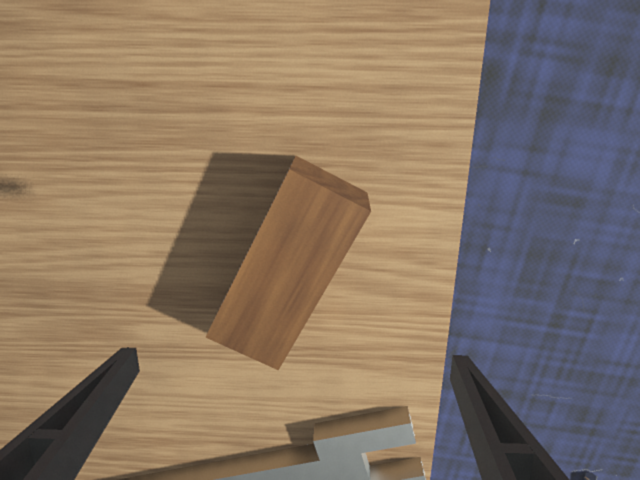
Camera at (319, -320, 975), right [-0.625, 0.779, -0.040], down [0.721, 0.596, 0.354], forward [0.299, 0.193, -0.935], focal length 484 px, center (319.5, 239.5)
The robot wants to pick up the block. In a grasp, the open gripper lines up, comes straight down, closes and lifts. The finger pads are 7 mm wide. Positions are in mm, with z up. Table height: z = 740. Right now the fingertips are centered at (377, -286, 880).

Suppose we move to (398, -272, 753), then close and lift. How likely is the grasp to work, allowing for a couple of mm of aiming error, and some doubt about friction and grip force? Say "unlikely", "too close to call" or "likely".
too close to call

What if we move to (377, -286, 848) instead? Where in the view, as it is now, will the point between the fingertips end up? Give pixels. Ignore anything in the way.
(303, 298)

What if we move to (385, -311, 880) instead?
(186, 326)

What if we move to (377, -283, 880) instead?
(304, 371)

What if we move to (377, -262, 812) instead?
(361, 290)

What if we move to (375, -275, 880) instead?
(339, 383)

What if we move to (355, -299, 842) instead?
(317, 213)

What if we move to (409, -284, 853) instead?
(243, 381)
